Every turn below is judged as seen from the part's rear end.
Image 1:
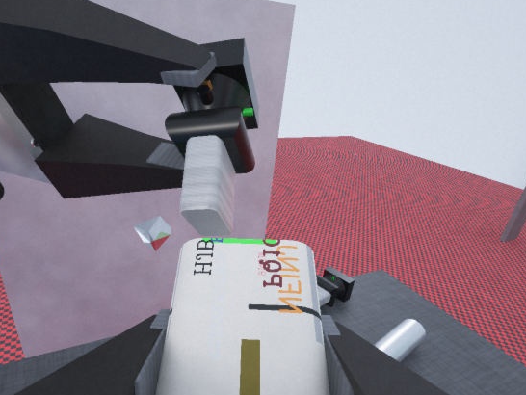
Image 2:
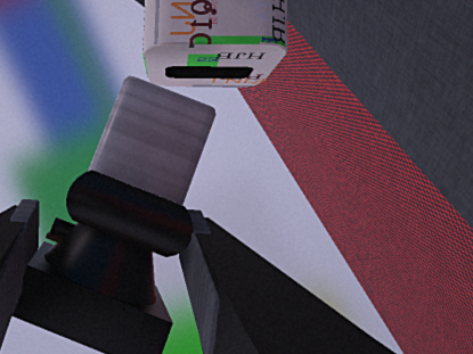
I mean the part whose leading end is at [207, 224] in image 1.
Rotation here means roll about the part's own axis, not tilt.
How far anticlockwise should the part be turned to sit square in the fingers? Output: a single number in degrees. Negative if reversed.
2
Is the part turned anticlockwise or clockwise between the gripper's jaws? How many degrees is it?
2° clockwise
